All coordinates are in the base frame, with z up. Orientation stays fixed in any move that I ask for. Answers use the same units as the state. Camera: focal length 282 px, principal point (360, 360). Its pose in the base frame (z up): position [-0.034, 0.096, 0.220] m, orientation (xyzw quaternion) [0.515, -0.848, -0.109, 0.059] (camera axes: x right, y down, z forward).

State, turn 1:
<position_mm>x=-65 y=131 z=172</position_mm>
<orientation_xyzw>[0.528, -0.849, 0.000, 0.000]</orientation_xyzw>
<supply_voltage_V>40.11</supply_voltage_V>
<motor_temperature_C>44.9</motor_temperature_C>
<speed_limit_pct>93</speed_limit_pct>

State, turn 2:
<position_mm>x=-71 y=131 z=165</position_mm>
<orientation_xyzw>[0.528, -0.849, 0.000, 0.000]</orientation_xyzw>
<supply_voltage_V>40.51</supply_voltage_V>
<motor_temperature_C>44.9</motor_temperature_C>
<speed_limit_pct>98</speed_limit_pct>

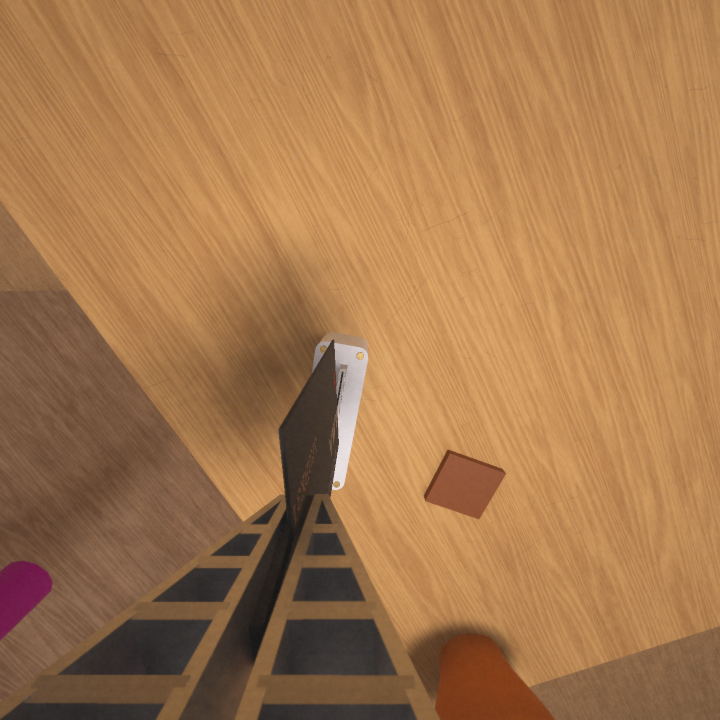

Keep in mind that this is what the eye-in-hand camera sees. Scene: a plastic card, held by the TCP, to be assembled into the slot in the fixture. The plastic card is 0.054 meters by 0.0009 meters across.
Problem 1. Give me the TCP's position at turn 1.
x=-65 y=131 z=172

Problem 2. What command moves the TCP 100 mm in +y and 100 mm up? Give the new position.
x=-71 y=231 z=265
